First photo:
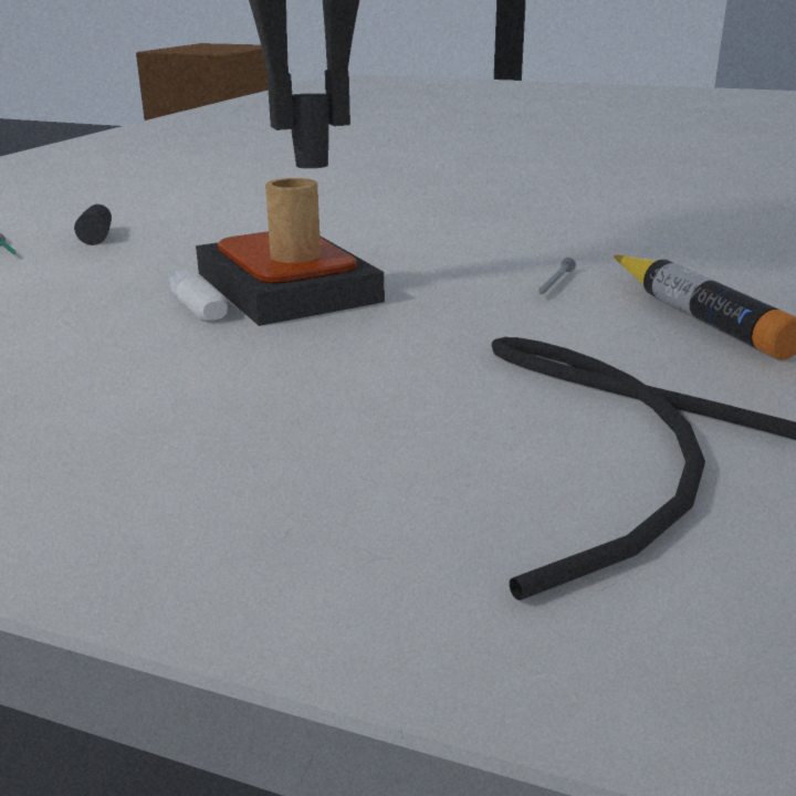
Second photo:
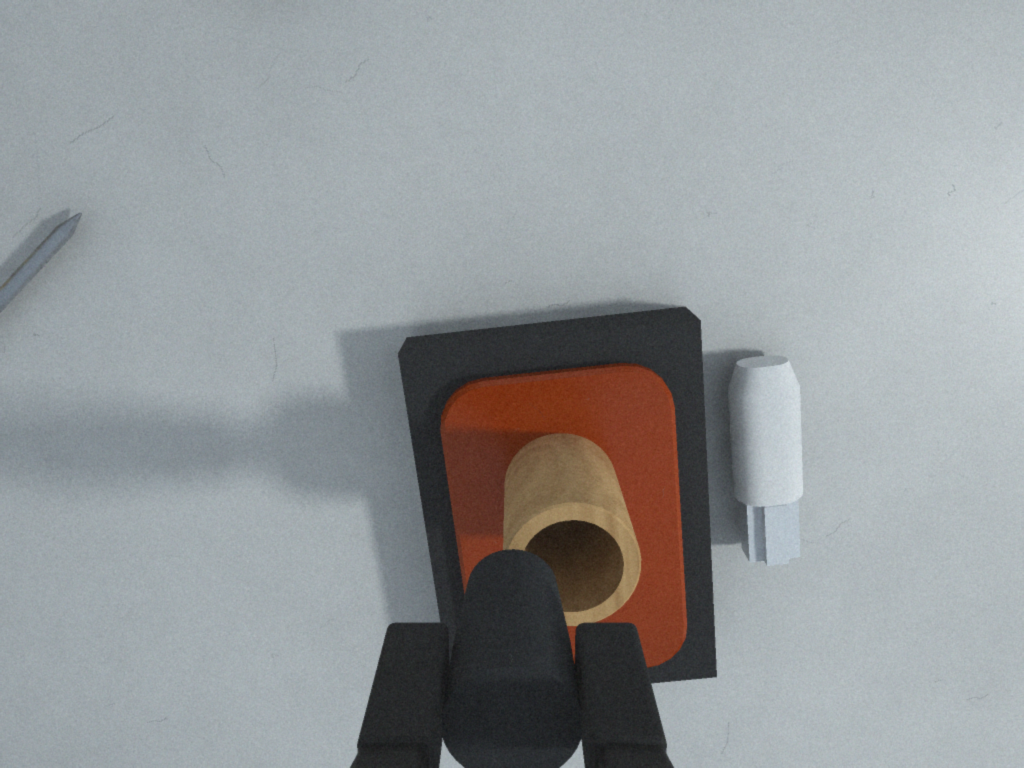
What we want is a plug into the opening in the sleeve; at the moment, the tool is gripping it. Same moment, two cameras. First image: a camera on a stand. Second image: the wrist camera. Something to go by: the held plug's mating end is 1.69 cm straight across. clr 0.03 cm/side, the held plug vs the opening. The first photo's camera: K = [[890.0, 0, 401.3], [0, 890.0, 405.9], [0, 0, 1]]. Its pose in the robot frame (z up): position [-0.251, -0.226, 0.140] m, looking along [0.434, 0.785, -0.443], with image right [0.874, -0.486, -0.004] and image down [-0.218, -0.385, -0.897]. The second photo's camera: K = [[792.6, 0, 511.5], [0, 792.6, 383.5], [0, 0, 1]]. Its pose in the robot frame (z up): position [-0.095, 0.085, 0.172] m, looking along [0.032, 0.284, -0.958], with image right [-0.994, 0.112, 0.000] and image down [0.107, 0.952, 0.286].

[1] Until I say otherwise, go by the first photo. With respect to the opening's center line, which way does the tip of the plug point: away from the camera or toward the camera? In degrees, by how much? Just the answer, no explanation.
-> toward, 2 deg

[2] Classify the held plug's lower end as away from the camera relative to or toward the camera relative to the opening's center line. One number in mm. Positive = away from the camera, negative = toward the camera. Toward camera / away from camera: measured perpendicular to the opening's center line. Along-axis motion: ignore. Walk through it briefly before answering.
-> The first photo: tip at [312, 165], opening at [291, 183]
The second photo: tip at [512, 588], opening at [572, 567]
Let g be the gap along the axis, d the offset away from the first photo's camera, and s the offset to the right in the first photo
s ≈ 9.7 mm
In the first photo it looks 7.3 mm out along the axis: 0.98 g + 0.21 d = 7.3
In the second photo it looks 2.1 mm out along the axis: 0.5 g + 0.79 d - 0.36 s = 2.1
Solving: g = 6.9 mm, d = 2.7 mm
Answer: 2.7

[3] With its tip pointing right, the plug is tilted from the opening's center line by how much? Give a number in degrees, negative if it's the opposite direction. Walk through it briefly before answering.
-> Tip at [312, 165]
30 mm back along its center line: [308, 96]
If it were straight, that would be at [308, 96]
The difference has a component of 0.6 px left
At about 2.29 px/mm, that's 0.6 / 2.29 = 0.3 mm
Its rear end leans asin(0.3 / 30) = 1° that way, so its tip points right
Answer: 1
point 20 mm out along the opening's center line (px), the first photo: [288, 137]
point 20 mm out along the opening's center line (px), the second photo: [582, 636]
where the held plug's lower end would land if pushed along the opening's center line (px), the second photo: [512, 567]
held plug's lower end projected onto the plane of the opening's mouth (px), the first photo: [312, 181]
